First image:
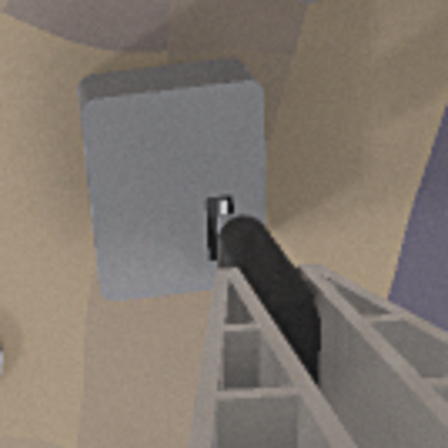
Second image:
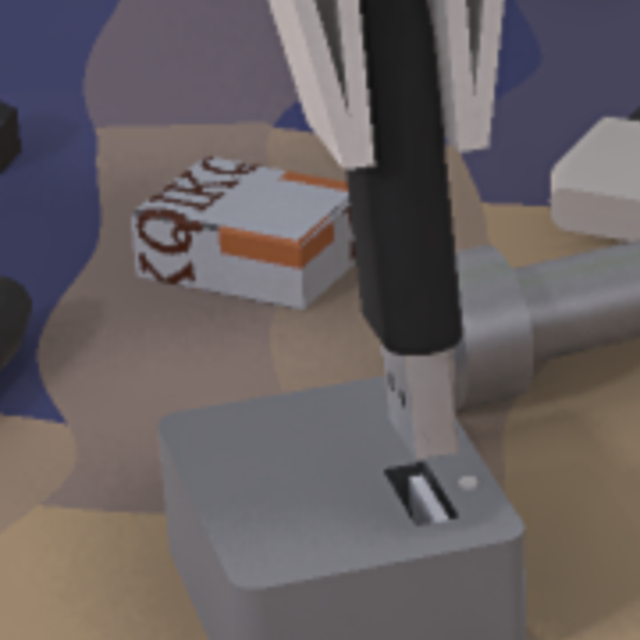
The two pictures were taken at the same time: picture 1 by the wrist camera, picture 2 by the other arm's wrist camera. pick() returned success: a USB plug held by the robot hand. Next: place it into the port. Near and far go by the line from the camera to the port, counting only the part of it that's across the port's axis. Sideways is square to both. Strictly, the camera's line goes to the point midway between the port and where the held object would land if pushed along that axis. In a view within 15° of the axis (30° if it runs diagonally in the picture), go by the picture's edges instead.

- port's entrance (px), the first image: (220, 228)
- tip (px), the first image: (230, 247)
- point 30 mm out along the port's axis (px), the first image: (254, 306)
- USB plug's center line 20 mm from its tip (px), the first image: (250, 283)
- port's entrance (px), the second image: (420, 493)
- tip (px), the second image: (424, 437)
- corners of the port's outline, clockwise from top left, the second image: (382, 469), (425, 461), (460, 517), (415, 526)
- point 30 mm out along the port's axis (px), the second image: (408, 233)
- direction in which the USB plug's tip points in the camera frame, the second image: [0.06, 0.91, 0.40]
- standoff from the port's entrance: 0.0069 m
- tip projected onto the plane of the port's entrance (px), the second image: (426, 495)
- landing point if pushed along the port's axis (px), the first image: (223, 231)
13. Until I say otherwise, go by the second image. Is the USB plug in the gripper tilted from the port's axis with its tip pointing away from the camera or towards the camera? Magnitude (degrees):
7.6° towards
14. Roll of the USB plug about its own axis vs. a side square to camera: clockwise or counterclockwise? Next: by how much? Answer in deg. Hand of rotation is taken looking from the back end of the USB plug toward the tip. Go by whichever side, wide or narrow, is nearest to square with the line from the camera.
11.1° counterclockwise
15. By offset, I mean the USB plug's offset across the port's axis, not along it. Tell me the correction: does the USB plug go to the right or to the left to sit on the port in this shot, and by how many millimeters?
To the left, 0.6 millimeters
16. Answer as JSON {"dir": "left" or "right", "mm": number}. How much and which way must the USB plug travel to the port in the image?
{"dir": "left", "mm": 0.6}
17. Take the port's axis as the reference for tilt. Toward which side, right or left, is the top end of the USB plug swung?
left
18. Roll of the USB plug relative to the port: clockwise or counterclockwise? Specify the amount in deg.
2.9° clockwise
